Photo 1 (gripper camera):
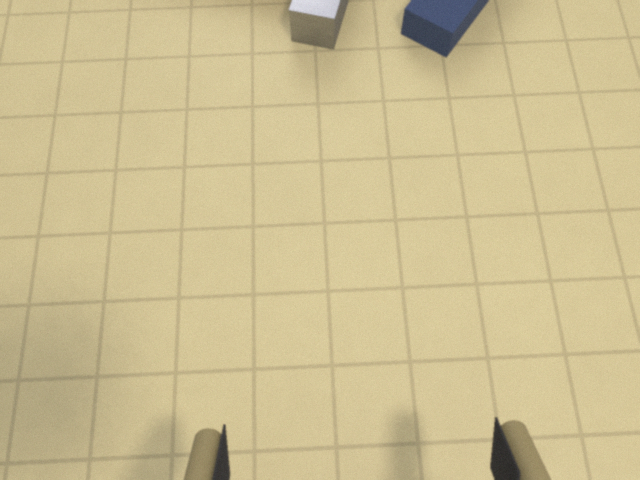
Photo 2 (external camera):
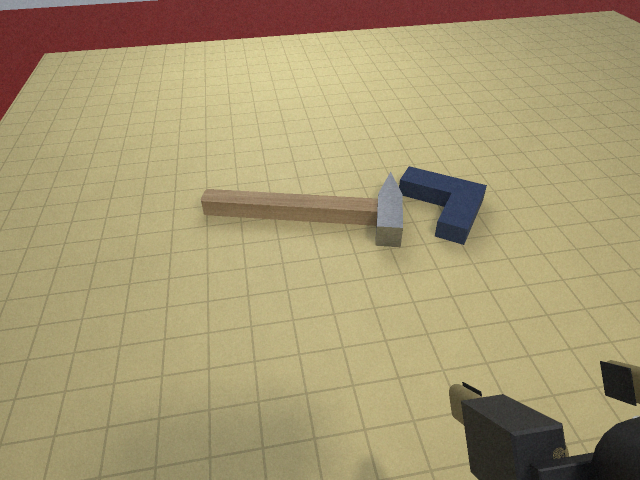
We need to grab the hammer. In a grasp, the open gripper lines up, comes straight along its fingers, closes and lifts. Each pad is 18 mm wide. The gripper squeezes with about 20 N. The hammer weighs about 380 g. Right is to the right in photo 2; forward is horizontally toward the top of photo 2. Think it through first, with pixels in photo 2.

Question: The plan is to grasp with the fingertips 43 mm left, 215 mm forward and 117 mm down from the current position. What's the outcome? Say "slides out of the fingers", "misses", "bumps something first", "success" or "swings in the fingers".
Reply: Open fingertips: (352, 267) and (424, 259)
Their height above the table: -23 mm
Way in: a finger hits the table at (360, 276).
Answer: bumps something first
